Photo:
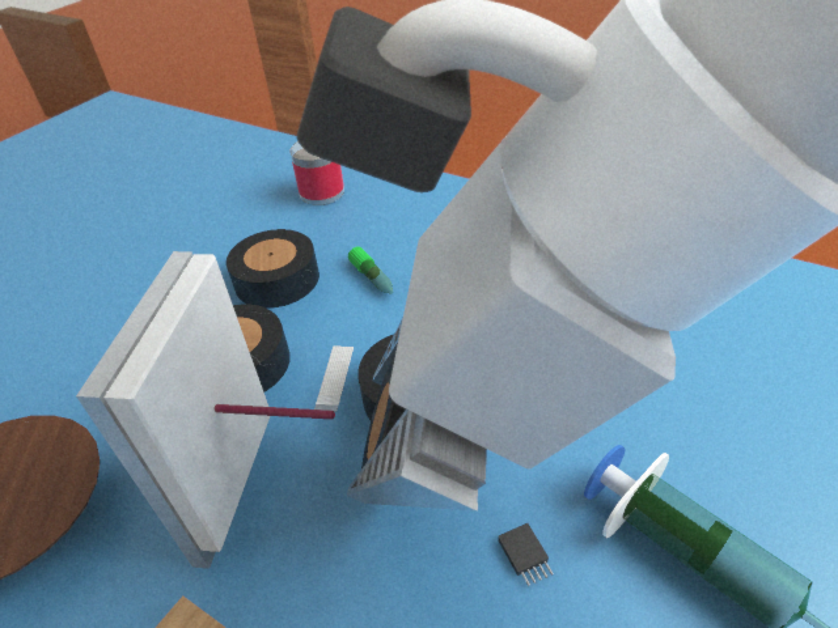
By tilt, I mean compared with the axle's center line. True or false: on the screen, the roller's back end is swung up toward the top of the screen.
False
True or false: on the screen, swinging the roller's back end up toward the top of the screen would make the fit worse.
False
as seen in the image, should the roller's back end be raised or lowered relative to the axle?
it should be raised.
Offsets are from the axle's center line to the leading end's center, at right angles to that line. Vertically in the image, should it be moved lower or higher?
Higher
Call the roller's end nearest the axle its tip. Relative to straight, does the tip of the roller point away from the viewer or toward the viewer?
toward
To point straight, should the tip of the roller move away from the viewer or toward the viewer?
away
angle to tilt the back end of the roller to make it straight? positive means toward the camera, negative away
+17.4°
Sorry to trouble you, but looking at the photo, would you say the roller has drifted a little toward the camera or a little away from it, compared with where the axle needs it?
away
